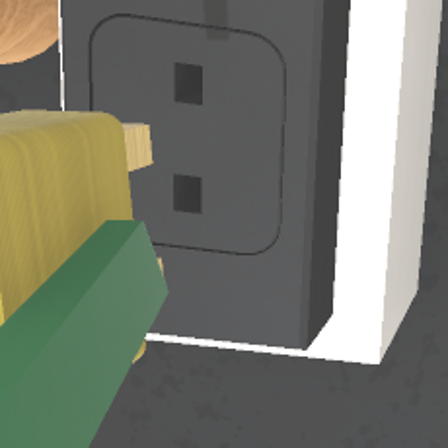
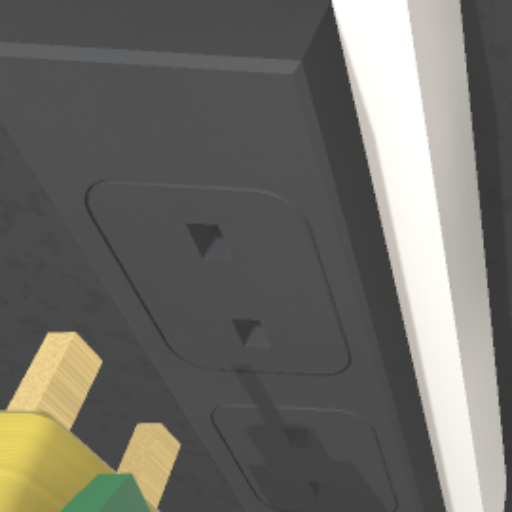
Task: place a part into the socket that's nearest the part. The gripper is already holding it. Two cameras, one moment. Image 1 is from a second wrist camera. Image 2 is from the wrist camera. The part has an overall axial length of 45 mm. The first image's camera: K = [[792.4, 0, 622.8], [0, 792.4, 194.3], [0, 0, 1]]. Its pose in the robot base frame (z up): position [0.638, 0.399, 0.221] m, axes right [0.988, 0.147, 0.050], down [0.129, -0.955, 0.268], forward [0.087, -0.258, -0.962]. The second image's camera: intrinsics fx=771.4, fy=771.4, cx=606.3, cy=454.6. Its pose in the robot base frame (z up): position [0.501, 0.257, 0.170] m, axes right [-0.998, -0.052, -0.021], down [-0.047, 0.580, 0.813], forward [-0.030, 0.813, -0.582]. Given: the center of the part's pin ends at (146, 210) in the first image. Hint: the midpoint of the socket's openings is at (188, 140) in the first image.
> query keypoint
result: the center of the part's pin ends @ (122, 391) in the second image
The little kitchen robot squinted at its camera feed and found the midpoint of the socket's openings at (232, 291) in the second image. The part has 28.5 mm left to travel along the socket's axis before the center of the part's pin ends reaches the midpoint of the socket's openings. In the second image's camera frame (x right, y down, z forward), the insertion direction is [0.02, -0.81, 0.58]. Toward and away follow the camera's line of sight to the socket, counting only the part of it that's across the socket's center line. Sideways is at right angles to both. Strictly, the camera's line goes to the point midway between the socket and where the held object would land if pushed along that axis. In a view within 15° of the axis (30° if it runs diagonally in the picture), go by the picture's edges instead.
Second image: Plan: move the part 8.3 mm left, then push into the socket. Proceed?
No. That move goes the wrong way. Roll the part 6° clockwise, as seen from its rear end. Shift the part 8.3 mm right. Then push it straight in.
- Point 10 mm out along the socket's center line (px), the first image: (161, 151)
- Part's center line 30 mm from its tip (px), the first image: (17, 268)
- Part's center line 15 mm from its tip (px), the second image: (85, 474)
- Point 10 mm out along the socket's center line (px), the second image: (214, 330)
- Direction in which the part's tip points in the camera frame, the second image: [0.01, -0.84, 0.54]
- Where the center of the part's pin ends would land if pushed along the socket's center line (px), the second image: (184, 268)
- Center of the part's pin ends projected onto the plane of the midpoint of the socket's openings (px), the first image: (222, 168)
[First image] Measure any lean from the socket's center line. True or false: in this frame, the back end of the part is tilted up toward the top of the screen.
True
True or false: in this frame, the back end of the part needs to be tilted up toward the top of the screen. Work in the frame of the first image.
False
